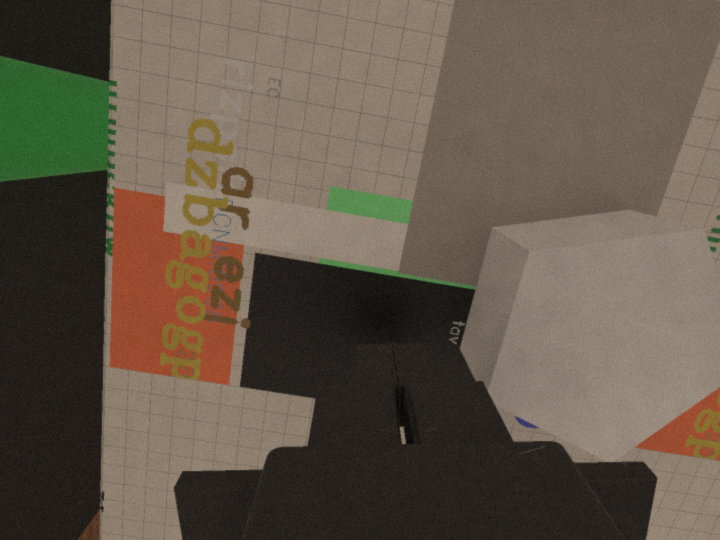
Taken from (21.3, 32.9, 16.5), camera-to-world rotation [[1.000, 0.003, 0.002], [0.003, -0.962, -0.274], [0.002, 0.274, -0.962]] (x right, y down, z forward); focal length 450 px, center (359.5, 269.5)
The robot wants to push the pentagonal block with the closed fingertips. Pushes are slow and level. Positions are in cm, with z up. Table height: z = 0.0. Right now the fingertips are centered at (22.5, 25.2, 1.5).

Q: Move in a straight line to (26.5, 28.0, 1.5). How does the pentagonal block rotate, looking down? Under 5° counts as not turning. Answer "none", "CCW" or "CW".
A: CW

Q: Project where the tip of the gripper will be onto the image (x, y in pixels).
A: (507, 289)

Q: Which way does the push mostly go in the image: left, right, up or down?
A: right

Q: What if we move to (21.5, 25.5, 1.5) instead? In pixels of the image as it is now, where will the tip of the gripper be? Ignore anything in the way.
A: (365, 353)

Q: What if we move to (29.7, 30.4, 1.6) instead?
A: (611, 220)

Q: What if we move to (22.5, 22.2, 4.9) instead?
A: (397, 497)

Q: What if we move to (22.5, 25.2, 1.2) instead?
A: (391, 356)
